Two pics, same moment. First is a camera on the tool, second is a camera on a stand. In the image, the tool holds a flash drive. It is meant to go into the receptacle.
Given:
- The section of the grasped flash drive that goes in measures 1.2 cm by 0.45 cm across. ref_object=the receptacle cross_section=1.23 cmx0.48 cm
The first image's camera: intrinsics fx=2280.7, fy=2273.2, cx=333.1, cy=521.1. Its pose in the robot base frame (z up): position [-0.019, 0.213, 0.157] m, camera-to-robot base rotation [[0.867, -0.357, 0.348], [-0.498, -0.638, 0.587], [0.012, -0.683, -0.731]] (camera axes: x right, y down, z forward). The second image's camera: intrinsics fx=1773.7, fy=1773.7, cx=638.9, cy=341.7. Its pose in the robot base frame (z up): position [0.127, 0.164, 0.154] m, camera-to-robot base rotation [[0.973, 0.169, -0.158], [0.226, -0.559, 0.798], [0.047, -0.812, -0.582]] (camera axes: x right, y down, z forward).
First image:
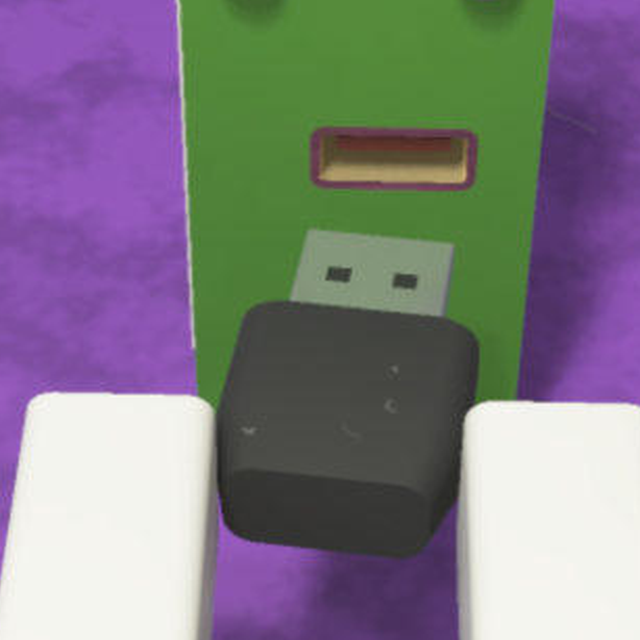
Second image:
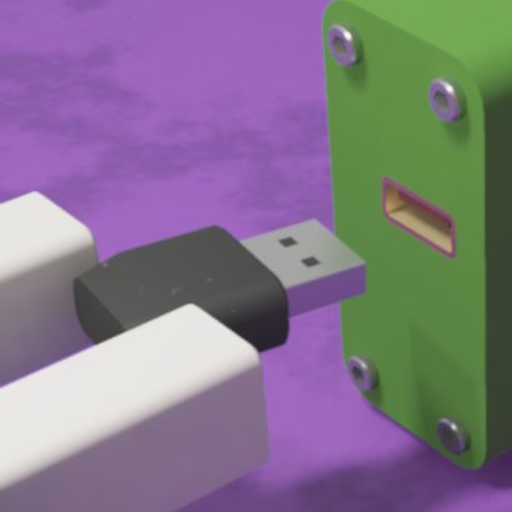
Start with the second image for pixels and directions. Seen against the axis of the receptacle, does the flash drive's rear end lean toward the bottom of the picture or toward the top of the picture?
Up
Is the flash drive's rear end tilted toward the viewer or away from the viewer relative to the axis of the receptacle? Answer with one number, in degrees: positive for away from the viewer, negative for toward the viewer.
4
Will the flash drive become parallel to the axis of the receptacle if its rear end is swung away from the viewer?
No
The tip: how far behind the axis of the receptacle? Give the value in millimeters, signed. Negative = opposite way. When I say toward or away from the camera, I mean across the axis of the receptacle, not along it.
1.6
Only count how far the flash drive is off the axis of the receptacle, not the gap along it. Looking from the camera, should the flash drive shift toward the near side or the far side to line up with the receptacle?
Near side
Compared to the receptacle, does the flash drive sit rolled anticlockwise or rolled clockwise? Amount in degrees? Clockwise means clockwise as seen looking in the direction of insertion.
0 degrees
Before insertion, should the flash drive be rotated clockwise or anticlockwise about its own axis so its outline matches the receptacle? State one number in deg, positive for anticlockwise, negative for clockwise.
0
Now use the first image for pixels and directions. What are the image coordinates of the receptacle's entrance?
[393, 158]
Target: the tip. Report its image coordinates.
[380, 256]
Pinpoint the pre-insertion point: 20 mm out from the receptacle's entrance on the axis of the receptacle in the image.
[394, 317]
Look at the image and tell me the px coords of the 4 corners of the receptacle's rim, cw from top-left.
[320, 134], [468, 137], [465, 182], [320, 180]
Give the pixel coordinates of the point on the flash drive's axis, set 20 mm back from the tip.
[345, 418]
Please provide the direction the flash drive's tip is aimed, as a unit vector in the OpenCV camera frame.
[0.14, -0.69, 0.71]
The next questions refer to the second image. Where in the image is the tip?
[341, 255]
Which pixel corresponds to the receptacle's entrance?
[418, 217]
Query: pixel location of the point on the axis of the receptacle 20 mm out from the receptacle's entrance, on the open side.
[287, 277]
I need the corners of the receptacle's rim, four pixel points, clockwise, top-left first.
[385, 181], [450, 220], [451, 253], [387, 214]
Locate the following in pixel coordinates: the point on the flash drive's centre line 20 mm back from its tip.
[189, 302]
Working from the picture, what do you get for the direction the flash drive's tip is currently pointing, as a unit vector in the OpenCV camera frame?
[0.78, -0.30, 0.55]
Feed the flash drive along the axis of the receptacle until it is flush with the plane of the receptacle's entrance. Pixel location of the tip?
[413, 222]
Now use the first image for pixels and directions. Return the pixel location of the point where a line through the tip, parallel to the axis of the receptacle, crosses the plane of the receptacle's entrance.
[380, 170]
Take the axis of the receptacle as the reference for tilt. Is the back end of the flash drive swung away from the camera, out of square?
No
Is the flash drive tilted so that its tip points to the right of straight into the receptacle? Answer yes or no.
yes
